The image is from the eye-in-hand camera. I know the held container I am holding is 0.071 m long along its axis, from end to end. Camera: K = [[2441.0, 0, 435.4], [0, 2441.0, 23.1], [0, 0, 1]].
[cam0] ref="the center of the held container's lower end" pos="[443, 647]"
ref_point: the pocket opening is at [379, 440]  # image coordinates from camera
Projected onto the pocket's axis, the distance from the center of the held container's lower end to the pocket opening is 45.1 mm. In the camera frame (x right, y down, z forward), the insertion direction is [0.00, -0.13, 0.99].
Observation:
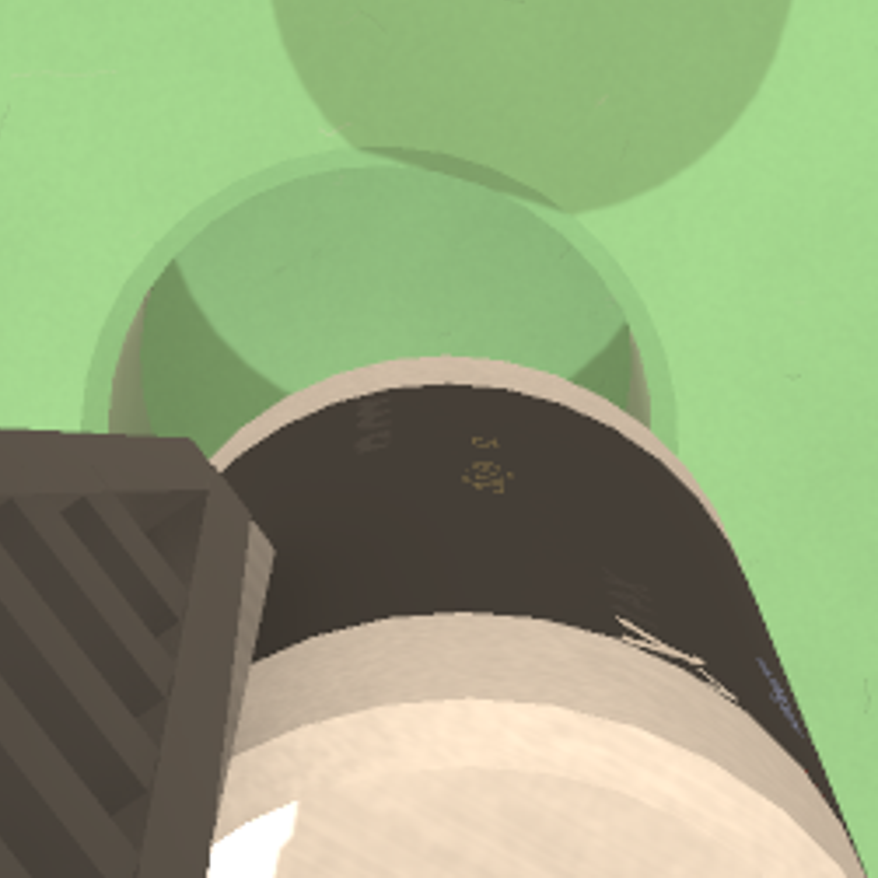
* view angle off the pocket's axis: 17°
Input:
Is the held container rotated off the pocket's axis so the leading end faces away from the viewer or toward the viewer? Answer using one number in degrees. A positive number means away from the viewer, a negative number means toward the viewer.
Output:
1
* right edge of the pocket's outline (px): [653, 452]
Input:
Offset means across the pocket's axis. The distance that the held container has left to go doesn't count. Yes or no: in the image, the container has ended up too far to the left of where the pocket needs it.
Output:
No
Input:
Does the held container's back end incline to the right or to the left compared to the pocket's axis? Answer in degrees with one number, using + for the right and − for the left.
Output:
1
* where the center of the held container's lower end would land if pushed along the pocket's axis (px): [442, 439]
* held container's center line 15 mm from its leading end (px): [447, 743]
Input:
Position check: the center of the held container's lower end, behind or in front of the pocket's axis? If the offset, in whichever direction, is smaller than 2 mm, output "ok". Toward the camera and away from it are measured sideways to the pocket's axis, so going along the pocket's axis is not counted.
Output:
ok
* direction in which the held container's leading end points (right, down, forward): [-0.01, -0.12, 0.99]
